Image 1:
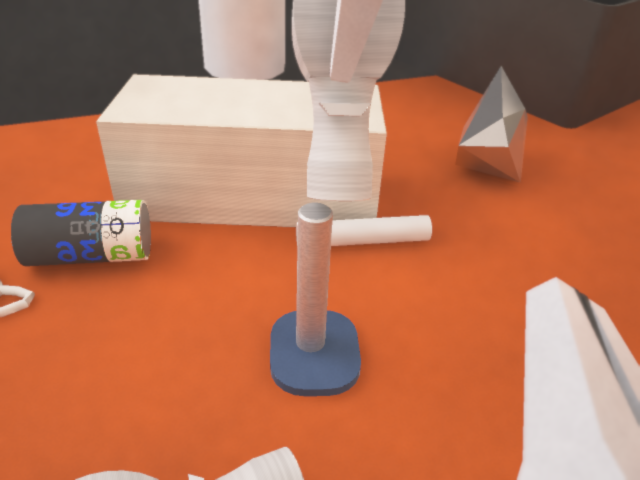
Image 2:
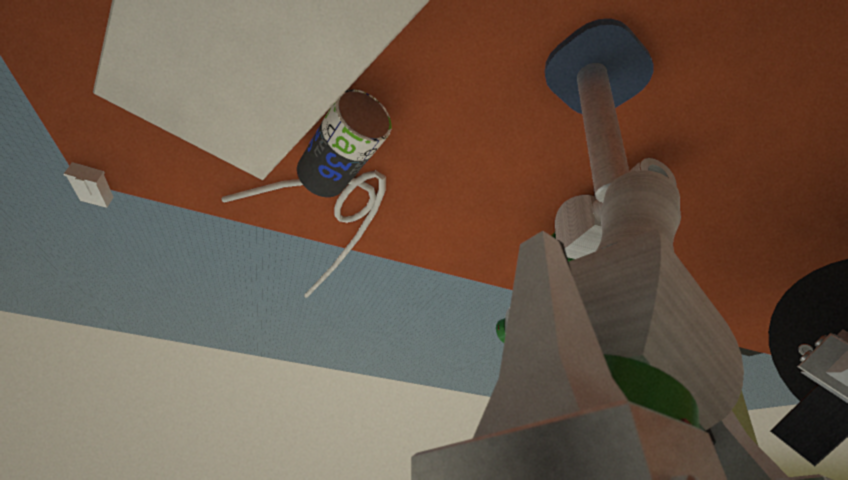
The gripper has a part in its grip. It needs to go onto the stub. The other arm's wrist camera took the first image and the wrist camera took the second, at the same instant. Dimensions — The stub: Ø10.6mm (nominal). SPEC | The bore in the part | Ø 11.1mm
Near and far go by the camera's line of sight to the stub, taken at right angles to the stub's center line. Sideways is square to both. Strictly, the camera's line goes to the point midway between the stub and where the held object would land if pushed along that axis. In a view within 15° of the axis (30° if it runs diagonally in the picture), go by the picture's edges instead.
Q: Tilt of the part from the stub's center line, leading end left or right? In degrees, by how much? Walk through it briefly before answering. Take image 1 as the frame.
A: Leading end at (339, 197)
30 mm back along its center line: (341, 93)
If it were straight, that would be at (345, 101)
The difference has a component of 3.4 px left
At about 3.63 px/mm, that's 3.4 / 3.63 = 0.9 mm
Its tail end leans asin(0.9 / 30) = 2° that way, so its leading end points right
So: Right, 2°

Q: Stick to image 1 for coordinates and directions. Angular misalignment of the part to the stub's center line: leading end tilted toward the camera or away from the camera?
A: Toward
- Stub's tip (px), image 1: (315, 210)
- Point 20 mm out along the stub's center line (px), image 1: (317, 151)
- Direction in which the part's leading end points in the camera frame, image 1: [-0.02, 0.98, 0.19]
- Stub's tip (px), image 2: (614, 194)
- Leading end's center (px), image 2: (640, 199)
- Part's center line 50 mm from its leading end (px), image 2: (626, 327)
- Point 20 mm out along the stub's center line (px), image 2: (625, 251)
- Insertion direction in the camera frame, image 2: [0.09, -0.85, 0.52]
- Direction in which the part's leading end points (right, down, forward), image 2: [0.43, -0.59, 0.69]
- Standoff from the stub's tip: 5.2 mm
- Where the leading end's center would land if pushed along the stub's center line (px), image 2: (637, 185)
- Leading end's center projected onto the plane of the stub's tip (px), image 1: (338, 212)

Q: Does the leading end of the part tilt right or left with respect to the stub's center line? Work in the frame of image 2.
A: Right
